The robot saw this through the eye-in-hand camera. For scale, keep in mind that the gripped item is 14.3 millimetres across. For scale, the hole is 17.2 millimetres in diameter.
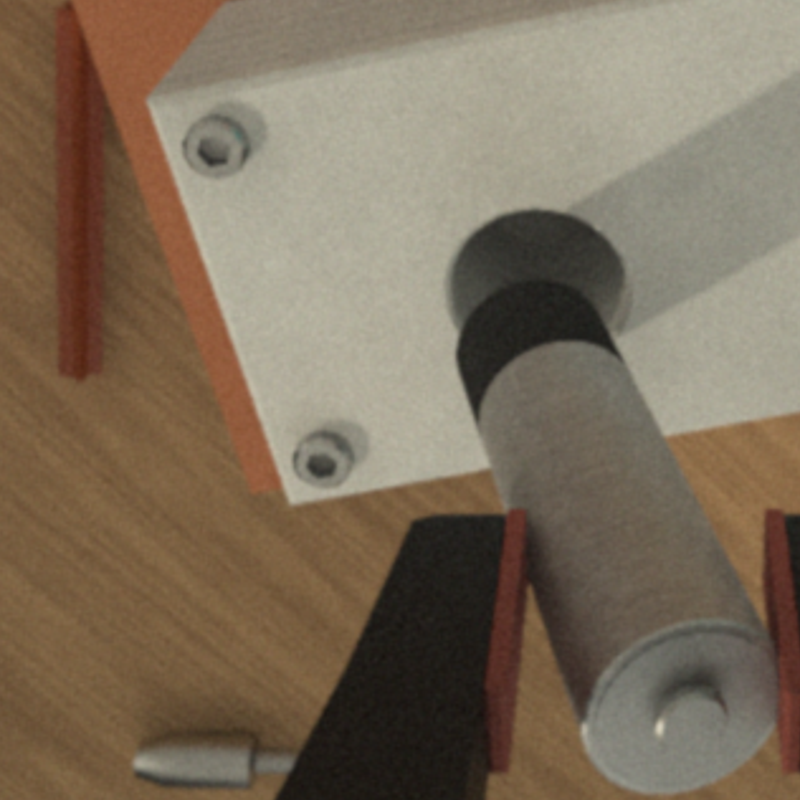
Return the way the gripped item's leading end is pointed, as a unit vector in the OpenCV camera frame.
[-0.28, -0.35, 0.90]
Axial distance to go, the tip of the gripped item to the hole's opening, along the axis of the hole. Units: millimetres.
5.3 mm
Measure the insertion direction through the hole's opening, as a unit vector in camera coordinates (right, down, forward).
[0.00, -0.36, 0.93]
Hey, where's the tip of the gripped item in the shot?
(530, 345)
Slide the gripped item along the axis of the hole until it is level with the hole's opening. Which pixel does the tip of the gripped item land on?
(533, 317)
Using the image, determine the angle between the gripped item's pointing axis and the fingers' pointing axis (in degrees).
16°
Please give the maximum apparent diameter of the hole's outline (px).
177 px
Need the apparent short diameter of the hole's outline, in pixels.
156 px
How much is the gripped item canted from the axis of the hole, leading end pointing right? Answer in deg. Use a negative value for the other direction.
-16
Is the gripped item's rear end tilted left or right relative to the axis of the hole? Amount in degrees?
right, 16°
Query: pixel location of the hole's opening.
(538, 292)
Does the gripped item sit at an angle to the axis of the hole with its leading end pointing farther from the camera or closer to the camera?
farther
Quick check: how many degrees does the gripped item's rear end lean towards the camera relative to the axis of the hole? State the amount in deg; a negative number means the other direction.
+2
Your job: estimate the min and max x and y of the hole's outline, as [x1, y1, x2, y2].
[450, 212, 626, 368]
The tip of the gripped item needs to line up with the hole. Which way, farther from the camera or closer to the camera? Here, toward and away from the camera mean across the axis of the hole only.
closer
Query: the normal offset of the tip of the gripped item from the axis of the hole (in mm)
2.9 mm
